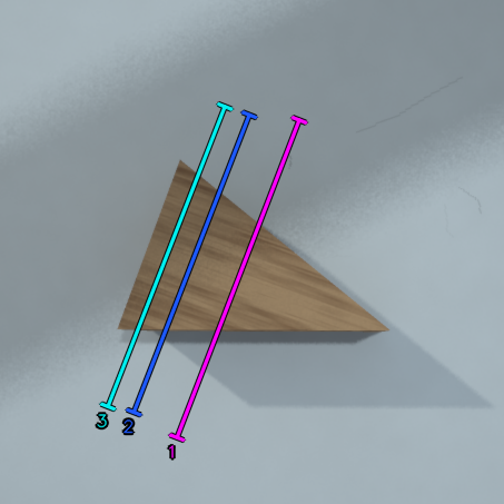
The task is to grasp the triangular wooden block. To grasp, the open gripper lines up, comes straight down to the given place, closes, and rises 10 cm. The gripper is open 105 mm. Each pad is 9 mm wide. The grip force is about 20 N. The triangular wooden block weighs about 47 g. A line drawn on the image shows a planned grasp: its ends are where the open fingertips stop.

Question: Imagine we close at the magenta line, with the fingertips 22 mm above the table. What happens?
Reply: It's held firmly, and lifts cleanly.
